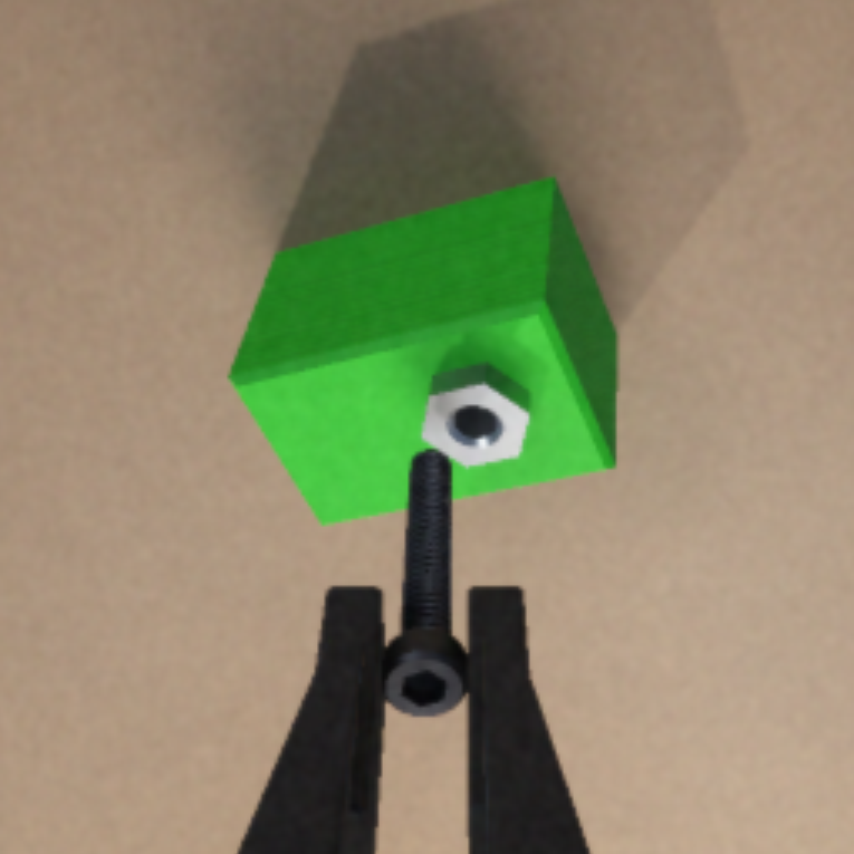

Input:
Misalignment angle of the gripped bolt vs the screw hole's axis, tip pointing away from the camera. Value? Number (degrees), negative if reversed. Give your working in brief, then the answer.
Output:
If it were straight, the gripped bolt would be seen about 45° from end-on
It's seen about 34° from end-on
Its back end leans 45 - 34 = 11° towards the camera, so its tip points away from the camera
Answer: 11
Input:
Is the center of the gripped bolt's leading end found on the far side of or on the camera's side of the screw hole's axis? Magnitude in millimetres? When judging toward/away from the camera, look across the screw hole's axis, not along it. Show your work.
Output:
Tip at (430, 465), screw hole at (474, 426)
Gap along the axis ≈ 4.8 mm
Pushed straight in, it lands at (435, 441)
Its miss has a component of 20.9 px away from the camera
Scale that way ≈ 5.22 px/mm
Offset = 20.9 / 5.22 = 4.0 mm
Answer: far side, 4.0 mm
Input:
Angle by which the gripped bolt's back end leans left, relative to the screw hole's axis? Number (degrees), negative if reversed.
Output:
-5
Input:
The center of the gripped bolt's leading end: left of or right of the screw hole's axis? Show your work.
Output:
Tip at (430, 465), screw hole at (474, 426)
Gap along the axis ≈ 4.8 mm
Pushed straight in, it lands at (435, 441)
Its miss has a component of 36.9 px left
Scale that way ≈ 7.2 px/mm
Offset = 36.9 / 7.2 = 5.1 mm
Answer: left
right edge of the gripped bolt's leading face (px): (451, 468)
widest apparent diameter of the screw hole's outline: 45 px
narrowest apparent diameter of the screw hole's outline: 33 px
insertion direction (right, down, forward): [0.11, -0.60, 0.79]
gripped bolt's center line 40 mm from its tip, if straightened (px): (387, 720)
